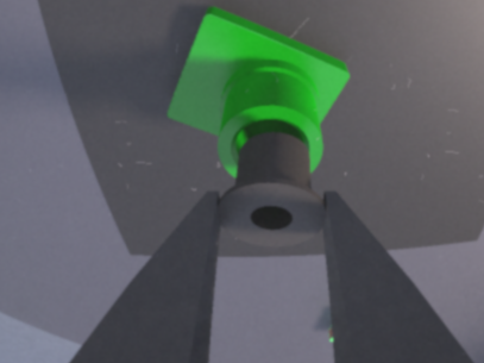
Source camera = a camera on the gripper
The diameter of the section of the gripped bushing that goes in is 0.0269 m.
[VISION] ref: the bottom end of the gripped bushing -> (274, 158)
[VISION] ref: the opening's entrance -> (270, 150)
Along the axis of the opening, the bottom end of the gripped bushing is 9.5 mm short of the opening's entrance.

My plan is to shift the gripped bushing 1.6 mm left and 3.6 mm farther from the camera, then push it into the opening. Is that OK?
No. Tilt the gripped bushing's back end 2° right and 6° closer to the camera, pivoting on its leading end. Then make that move, and guide it straight in.
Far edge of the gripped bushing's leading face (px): (274, 181)
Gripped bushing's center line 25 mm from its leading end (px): (271, 212)
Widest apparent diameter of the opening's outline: 69 px
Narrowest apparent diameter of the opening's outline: 54 px
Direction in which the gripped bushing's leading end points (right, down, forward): [0.04, -0.67, 0.74]
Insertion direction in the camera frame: [0.00, -0.59, 0.81]
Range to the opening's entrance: 16.1 cm
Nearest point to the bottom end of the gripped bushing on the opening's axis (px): (270, 165)
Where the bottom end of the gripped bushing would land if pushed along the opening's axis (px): (274, 143)
